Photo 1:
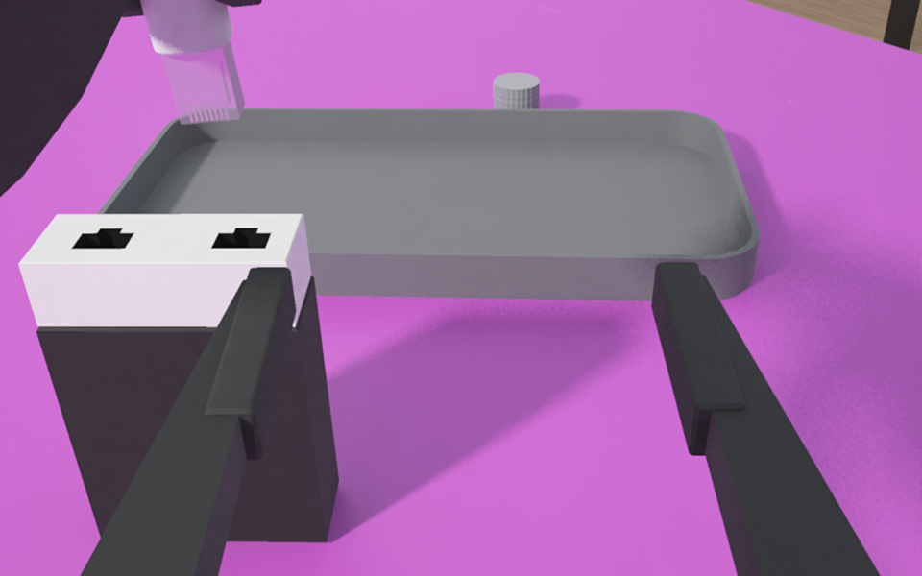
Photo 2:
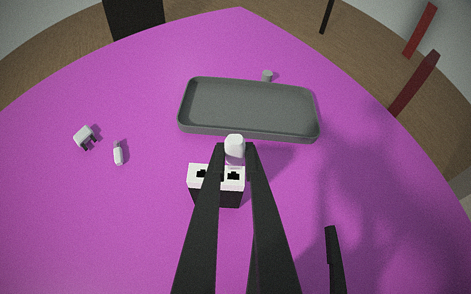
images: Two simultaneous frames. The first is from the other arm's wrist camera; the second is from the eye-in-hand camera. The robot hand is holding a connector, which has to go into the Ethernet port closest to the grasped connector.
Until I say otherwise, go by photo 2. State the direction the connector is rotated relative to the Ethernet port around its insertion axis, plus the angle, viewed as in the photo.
counterclockwise, 3°
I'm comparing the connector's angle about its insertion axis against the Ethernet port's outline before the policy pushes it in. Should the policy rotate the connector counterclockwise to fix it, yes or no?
No.
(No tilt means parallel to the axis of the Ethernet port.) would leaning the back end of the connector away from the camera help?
yes
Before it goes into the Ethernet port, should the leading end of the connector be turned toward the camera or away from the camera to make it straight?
toward
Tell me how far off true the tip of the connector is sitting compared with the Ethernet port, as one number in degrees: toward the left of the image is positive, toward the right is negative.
-3°
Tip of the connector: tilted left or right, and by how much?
Right by 3°
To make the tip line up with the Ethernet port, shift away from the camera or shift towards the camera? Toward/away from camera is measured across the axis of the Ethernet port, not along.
away
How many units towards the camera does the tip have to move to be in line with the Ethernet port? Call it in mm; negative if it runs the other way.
-4
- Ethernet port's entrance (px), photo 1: (241, 240)
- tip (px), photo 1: (213, 114)
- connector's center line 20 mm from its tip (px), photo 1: (188, 16)
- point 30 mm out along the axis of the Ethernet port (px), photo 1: (220, 111)
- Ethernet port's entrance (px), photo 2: (233, 176)
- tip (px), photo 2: (235, 165)
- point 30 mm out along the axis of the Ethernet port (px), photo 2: (235, 162)
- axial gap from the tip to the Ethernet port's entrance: 31 mm
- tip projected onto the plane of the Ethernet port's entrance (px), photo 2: (233, 180)
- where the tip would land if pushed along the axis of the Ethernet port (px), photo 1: (236, 250)
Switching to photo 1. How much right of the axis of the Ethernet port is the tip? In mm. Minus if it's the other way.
-1
